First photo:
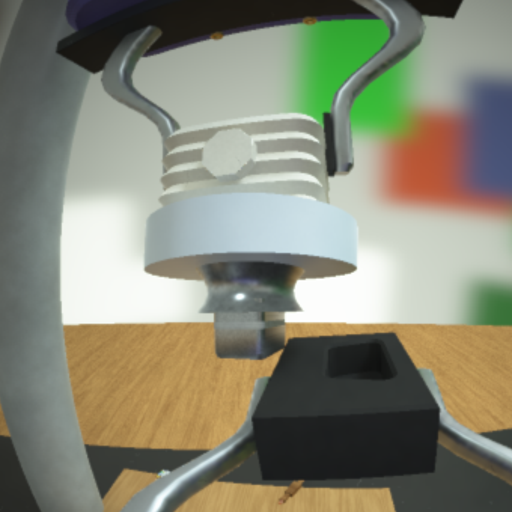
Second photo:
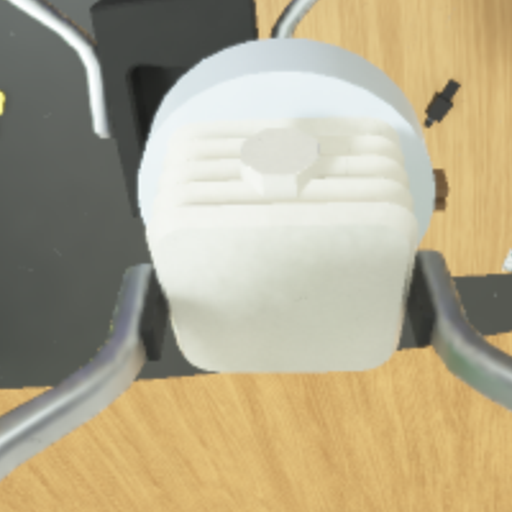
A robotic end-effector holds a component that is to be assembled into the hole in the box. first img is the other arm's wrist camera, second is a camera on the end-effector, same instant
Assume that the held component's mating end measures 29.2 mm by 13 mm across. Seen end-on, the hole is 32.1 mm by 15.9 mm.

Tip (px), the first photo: x=252, y=352
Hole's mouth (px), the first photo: x=356, y=356
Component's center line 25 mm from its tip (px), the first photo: x=251, y=256
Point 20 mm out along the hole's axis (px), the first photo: x=353, y=281
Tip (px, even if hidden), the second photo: x=287, y=110
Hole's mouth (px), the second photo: x=172, y=128
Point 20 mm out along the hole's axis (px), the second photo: x=160, y=168
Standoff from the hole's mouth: 3.8 mm
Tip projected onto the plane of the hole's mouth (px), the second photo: x=286, y=103
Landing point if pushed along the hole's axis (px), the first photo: x=254, y=366
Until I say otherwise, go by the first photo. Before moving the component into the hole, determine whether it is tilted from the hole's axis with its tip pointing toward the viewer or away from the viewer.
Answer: Toward
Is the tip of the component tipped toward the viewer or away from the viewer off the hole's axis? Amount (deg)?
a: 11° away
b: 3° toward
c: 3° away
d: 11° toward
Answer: d
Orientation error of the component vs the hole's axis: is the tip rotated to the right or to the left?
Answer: Left
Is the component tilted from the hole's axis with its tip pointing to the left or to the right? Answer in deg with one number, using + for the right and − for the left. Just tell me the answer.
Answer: -4
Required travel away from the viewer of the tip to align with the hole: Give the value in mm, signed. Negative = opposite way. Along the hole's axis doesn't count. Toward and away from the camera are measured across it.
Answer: 0.7
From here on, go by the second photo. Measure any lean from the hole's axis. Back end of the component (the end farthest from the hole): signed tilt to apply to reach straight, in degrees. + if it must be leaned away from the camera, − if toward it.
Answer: -12°
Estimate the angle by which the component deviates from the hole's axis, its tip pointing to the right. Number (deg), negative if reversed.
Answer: 1
